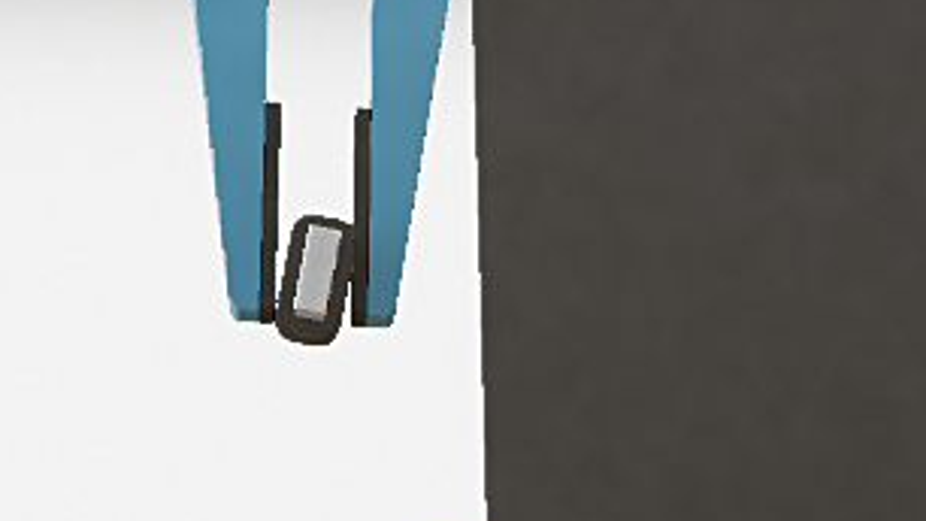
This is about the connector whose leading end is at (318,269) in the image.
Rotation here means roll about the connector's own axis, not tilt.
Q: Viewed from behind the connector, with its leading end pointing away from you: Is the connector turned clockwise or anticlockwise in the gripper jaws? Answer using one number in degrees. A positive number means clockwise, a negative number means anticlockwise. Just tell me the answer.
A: -8.7

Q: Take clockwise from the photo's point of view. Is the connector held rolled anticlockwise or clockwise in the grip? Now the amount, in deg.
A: clockwise, 8.7 degrees

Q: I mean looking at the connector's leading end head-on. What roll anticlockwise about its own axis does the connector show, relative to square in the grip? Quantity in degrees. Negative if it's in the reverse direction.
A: -8.7

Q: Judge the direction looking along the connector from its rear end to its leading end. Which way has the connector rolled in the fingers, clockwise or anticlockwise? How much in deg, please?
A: anticlockwise, 8.7 degrees
